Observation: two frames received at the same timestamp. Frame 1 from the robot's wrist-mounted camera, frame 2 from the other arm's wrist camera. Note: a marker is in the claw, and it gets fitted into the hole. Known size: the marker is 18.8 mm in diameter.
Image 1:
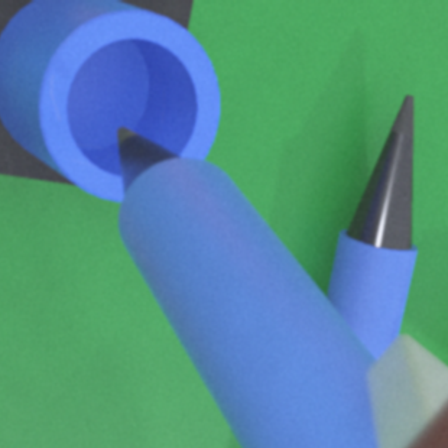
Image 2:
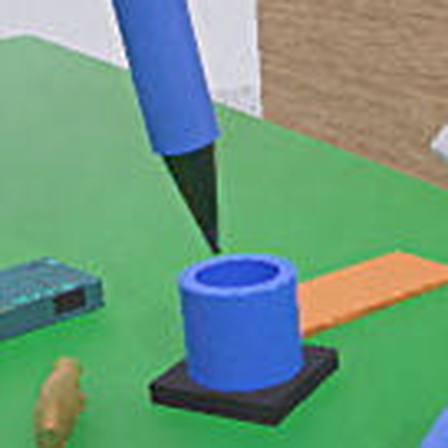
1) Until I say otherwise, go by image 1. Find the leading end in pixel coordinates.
[122, 131]
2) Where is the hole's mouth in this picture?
[134, 109]
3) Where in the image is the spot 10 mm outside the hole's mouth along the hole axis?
[156, 120]
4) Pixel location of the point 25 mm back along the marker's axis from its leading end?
[163, 191]
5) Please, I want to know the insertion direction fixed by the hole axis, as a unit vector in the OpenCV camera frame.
[-0.55, -0.38, 0.74]
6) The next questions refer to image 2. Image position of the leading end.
[216, 253]
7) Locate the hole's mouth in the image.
[237, 273]
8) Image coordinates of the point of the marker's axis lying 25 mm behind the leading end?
[194, 171]
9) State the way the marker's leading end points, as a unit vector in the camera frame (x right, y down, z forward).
[0.19, 0.86, 0.48]
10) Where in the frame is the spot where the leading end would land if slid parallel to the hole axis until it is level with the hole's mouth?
[218, 275]
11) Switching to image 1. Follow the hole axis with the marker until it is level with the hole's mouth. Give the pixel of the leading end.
[108, 124]
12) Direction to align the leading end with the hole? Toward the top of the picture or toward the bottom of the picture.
Up
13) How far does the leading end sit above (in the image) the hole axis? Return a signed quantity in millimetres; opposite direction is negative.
-4.4
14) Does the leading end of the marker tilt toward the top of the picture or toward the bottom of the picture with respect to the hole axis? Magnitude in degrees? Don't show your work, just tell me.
12 deg up
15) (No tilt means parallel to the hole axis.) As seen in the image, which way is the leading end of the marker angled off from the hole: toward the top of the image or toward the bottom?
top
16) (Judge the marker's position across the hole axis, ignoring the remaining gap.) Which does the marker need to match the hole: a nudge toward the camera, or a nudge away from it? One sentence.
It needs a nudge away from the camera.
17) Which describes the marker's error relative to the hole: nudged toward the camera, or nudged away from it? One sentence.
It's nudged toward the camera.
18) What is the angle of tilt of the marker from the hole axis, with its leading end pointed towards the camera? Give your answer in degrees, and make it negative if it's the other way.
-1
